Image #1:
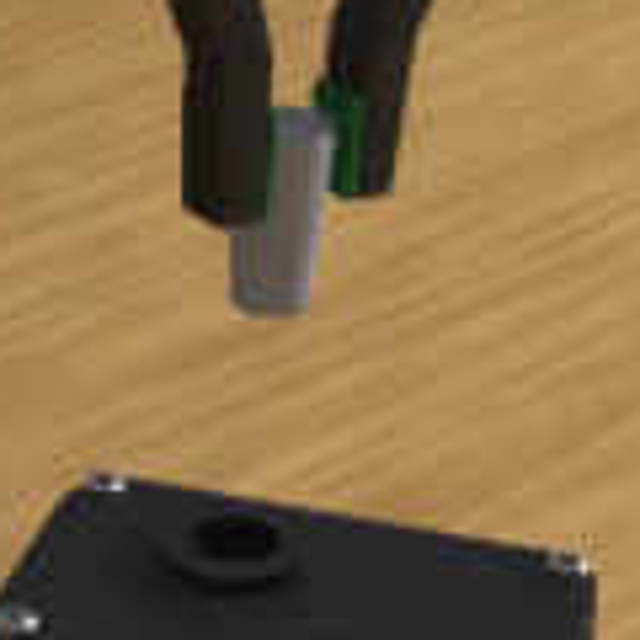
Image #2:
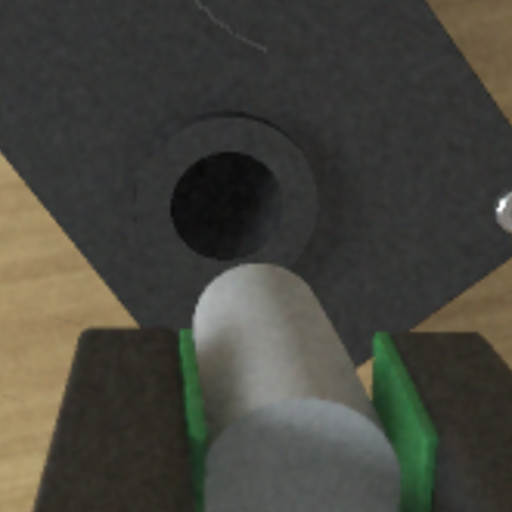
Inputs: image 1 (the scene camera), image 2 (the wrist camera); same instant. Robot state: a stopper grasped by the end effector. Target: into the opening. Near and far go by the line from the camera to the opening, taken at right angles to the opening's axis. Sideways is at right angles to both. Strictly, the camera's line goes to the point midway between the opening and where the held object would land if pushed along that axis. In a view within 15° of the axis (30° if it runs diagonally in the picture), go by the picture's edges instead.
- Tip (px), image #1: [268, 301]
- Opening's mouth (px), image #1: [233, 539]
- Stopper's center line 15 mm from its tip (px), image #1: [277, 204]
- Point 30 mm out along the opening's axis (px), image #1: [242, 355]
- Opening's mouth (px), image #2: [227, 206]
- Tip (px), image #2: [257, 323]
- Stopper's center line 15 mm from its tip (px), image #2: [277, 404]
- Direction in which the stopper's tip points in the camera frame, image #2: [-0.01, -0.21, 0.98]
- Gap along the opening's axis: 38 mm
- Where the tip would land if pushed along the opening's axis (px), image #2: [202, 195]
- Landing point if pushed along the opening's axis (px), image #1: [256, 537]
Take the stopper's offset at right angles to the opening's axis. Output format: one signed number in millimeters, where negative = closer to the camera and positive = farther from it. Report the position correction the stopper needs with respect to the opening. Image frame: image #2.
3
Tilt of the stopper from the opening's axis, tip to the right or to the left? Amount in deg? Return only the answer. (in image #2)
4° right
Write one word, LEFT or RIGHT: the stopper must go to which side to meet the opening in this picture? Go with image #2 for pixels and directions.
RIGHT
